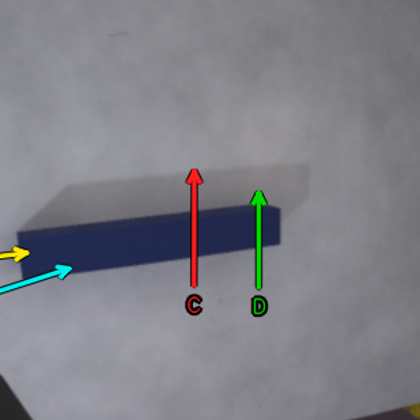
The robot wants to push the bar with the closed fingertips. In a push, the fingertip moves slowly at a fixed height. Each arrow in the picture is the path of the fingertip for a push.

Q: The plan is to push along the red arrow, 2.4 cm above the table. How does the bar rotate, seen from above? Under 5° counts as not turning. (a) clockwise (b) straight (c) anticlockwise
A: c
